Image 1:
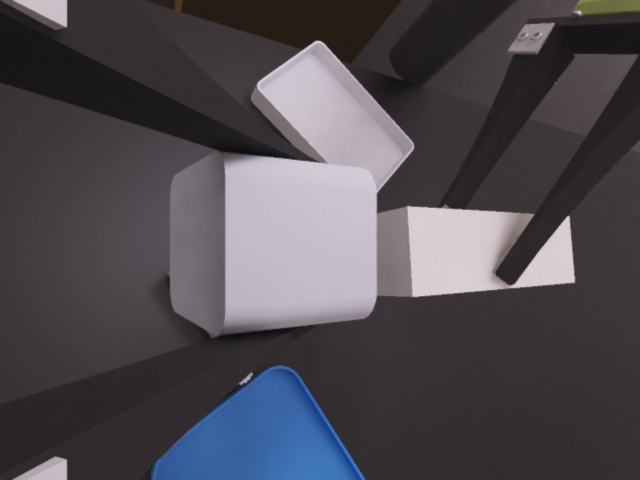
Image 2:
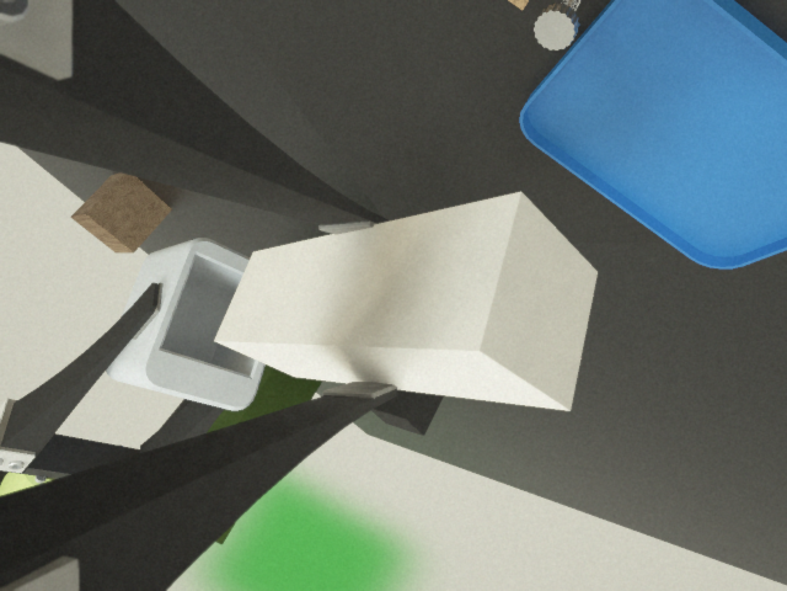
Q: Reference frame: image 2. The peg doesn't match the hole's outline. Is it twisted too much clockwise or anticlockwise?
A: clockwise

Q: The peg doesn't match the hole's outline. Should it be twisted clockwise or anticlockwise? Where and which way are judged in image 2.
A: anticlockwise

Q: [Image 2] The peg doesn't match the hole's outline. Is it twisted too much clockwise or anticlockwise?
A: clockwise

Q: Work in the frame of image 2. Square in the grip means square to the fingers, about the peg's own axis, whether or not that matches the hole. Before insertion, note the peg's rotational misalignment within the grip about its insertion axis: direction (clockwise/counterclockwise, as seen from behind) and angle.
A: Clockwise, 26°

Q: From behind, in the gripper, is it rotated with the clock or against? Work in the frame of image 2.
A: with

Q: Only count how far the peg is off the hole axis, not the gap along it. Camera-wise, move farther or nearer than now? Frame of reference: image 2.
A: Nearer
